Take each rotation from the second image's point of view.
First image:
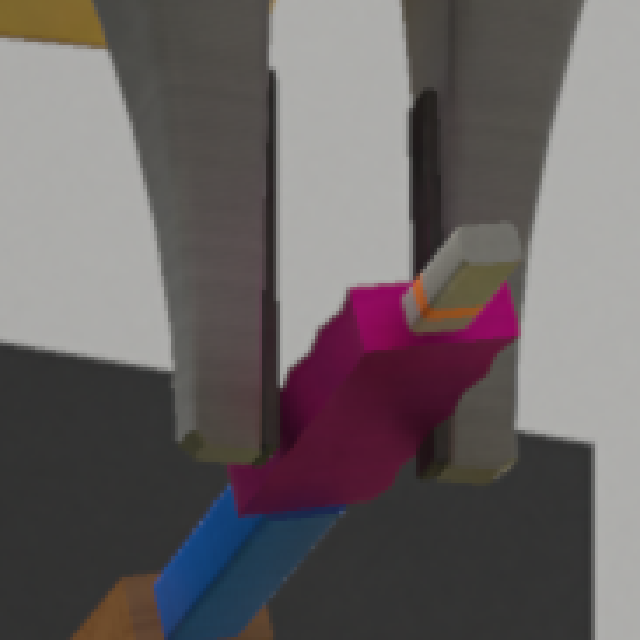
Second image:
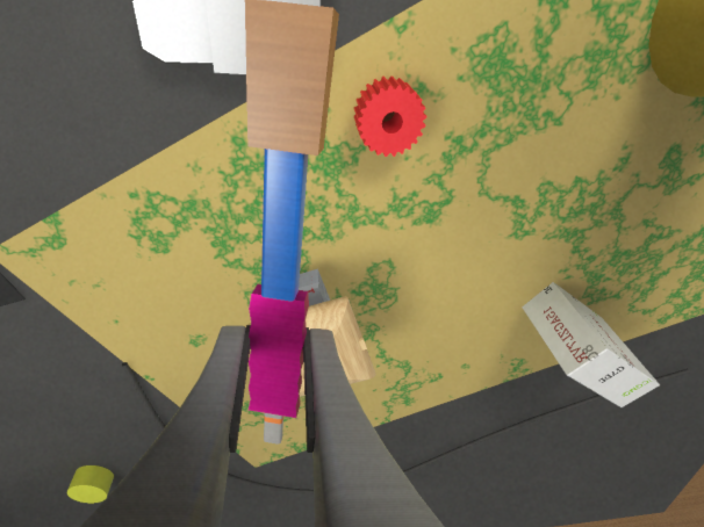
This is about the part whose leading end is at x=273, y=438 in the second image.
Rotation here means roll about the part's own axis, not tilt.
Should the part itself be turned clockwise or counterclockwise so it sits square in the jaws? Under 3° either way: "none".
counterclockwise
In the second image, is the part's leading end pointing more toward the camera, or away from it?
away
